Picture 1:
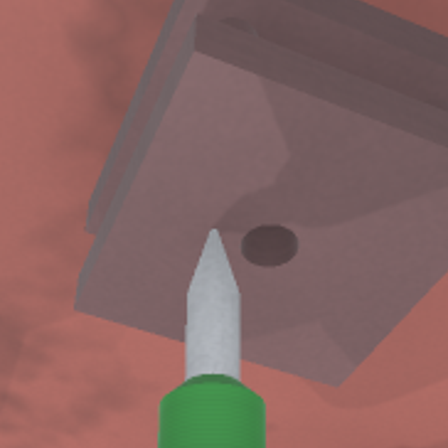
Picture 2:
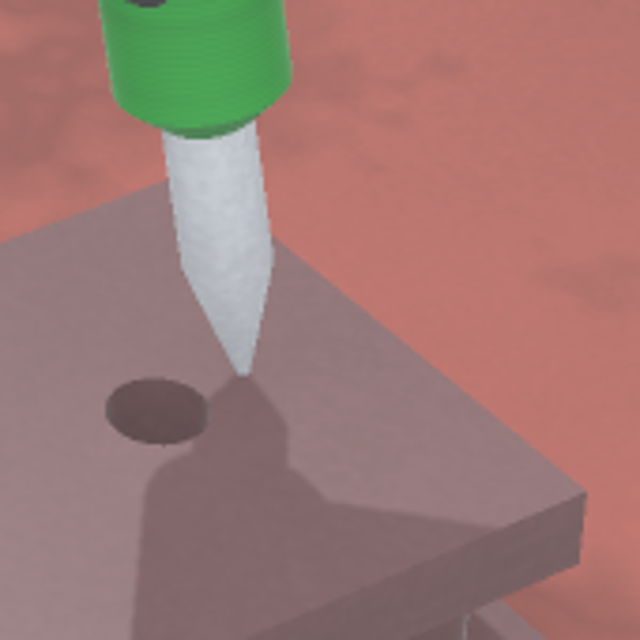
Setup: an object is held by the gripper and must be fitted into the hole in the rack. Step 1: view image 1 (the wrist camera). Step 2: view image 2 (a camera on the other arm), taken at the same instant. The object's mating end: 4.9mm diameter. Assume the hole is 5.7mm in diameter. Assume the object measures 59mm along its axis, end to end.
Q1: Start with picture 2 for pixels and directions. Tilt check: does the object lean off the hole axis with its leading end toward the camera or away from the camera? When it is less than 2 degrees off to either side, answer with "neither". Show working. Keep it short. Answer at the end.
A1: If it were straight, the object would be seen about 51° from end-on
It's seen about 54° from end-on
Its back end leans 54 - 51 = 3° away from the camera, so its leading end points toward the camera
Answer: Toward
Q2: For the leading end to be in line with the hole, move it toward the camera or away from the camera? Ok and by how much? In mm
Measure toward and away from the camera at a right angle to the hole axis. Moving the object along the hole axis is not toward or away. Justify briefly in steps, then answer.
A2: Picture 2: leading end at (243, 371), hole at (157, 411)
Picture 1: leading end at (214, 231), hole at (269, 246)
Let g be the gap along the axis, d the offset away from picture 2's camera, and s the offset to the right in picture 2
s ≈ 4.5 mm
In picture 2 it looks 2.5 mm out along the axis: 0.77 g + 0.64 d - 0.01 s = 2.5
In picture 1 it looks -5.3 mm across the axis (right is positive): -0.91 d - 0.42 s = -5.3
Solving: g = 0.2 mm, d = 3.7 mm
Answer: 3.7 mm toward
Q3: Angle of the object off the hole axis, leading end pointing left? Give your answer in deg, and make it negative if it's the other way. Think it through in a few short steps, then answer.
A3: Leading end at (243, 371)
20 mm back along its center line: (199, 64)
If it were straight, that would be at (257, 75)
The difference has a component of 58.2 px left
At about 19.62 px/mm, that's 58.2 / 19.62 = 3.0 mm
Its back end leans asin(3.0 / 20) = 9° that way, so its leading end points right
Answer: -9
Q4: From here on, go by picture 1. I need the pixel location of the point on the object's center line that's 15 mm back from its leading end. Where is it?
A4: (212, 368)
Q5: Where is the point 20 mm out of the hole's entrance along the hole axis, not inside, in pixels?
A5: (270, 413)
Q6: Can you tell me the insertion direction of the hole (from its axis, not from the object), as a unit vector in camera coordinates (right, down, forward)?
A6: [0.06, -0.84, 0.53]
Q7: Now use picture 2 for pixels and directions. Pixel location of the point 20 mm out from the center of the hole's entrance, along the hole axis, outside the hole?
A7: (166, 115)
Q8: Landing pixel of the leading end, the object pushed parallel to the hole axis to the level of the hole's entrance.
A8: (242, 374)
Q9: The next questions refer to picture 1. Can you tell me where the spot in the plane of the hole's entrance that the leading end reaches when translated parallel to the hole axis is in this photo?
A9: (214, 229)
